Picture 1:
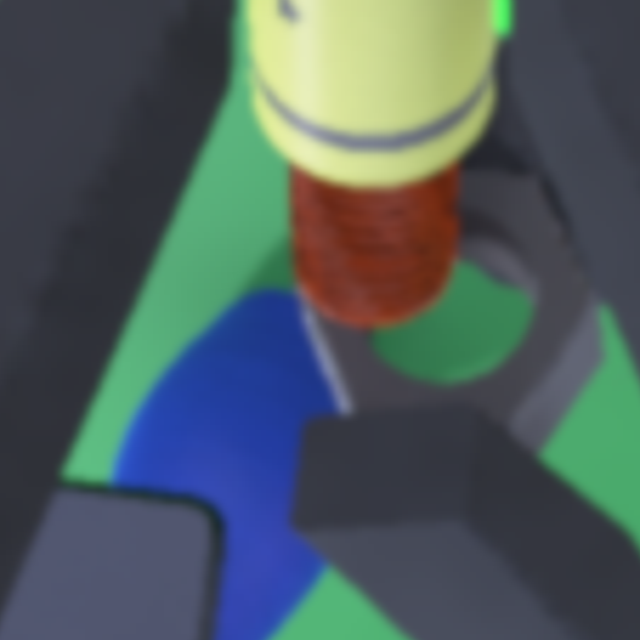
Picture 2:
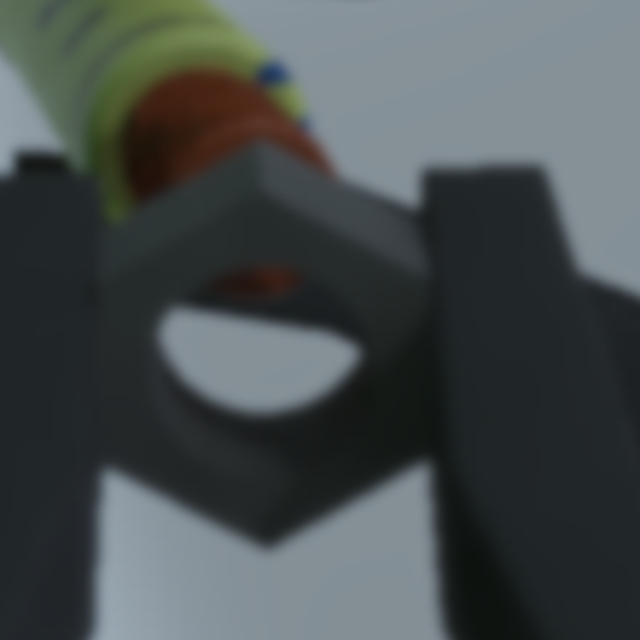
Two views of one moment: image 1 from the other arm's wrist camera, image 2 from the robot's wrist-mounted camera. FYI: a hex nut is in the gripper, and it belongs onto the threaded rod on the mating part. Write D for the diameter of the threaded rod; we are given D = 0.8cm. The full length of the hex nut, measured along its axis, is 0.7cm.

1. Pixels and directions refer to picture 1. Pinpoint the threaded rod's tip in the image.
(374, 257)

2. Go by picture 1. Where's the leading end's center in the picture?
(445, 291)

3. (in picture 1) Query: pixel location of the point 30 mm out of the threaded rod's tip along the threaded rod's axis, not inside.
(375, 589)

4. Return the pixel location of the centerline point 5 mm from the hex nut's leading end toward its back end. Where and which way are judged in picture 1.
(454, 332)

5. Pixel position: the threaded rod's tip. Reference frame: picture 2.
(256, 212)

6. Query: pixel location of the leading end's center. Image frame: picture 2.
(262, 310)

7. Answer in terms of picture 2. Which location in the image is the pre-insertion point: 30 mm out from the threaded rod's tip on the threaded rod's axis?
(451, 443)

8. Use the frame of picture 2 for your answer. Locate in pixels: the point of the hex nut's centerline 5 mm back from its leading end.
(263, 356)

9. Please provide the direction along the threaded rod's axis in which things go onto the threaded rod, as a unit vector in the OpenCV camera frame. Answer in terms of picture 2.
[-0.21, -0.10, 0.97]

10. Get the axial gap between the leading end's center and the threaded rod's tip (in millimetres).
2.7 mm

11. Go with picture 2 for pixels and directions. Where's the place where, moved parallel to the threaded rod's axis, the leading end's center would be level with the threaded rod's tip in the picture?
(249, 292)

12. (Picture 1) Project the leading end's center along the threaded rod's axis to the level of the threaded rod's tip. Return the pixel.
(445, 258)

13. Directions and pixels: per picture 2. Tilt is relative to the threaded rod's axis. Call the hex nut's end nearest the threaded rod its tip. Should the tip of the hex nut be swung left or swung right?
It should be swung left.

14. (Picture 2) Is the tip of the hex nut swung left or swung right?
It's swung right.

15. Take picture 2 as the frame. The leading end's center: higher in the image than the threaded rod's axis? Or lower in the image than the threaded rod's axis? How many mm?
Lower, 3.4 mm

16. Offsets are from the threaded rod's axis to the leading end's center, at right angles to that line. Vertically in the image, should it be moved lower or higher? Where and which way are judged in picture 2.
Higher

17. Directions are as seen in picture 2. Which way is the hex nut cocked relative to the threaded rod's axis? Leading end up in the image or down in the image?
Up
